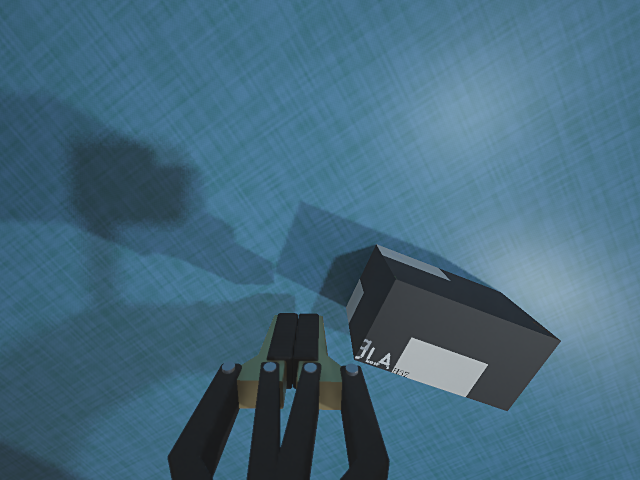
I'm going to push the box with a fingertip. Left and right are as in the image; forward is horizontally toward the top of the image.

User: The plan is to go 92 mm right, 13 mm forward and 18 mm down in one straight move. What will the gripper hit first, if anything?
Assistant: The box
